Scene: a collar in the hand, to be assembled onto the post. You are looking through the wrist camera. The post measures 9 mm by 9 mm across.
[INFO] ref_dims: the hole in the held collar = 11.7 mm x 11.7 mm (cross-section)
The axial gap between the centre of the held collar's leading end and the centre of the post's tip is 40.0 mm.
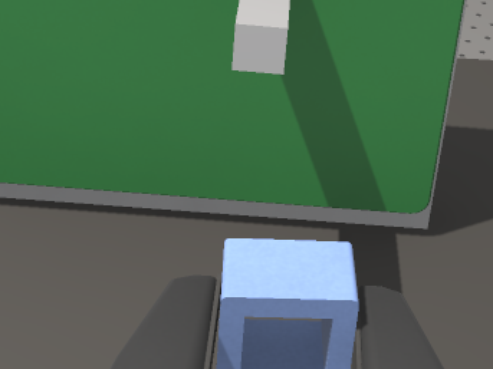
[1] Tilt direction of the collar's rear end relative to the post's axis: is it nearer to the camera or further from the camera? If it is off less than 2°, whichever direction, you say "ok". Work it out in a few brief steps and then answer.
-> Leading end at (284, 288)
10 mm back along its center line: (285, 338)
If it were straight, that would be at (281, 337)
The difference has a component of 0.9 px further from the camera
At about 5.71 px/mm, that's 0.9 / 5.71 = 0.2 mm
Its rear end leans asin(0.2 / 10) = 1° that way, so its leading end points nearer to the camera
So: ok
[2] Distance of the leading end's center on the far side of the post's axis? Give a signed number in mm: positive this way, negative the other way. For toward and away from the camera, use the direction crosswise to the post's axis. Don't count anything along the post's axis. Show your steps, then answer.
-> Leading end at (284, 288), post at (259, 49)
Gap along the axis ≈ 40.0 mm
Pushed straight on, it lands at (291, 141)
Its miss has a component of 89.0 px further from the camera
Scale that way ≈ 4.94 px/mm
Offset = 89.0 / 4.94 = 18.0 mm
So: 18.0
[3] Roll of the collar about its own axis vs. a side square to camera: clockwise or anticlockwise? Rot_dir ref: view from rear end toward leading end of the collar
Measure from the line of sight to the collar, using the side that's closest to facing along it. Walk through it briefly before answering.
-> Across its leading end, its midline runs from (221, 287) to (346, 290)
Square to the camera, that would run from (221, 291) to (346, 286)
So it's rolled about 5° clockwise
So: clockwise
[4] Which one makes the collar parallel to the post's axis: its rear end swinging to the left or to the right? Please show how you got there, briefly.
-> Leading end at (284, 288)
10 mm back along its center line: (285, 338)
If it were straight, that would be at (281, 337)
The difference has a component of 3.6 px to the right
At about 7.35 px/mm, that's 3.6 / 7.35 = 0.5 mm
Its rear end leans asin(0.5 / 10) = 3° that way, so its leading end points to the left
So: left
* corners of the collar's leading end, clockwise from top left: (224, 236), (352, 240), (340, 337), (218, 335)
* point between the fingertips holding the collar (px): (286, 292)
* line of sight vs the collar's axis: 41°
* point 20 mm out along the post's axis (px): (252, 107)
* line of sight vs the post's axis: 27°
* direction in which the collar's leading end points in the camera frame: [-0.08, -0.43, 0.90]
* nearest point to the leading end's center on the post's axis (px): (243, 181)
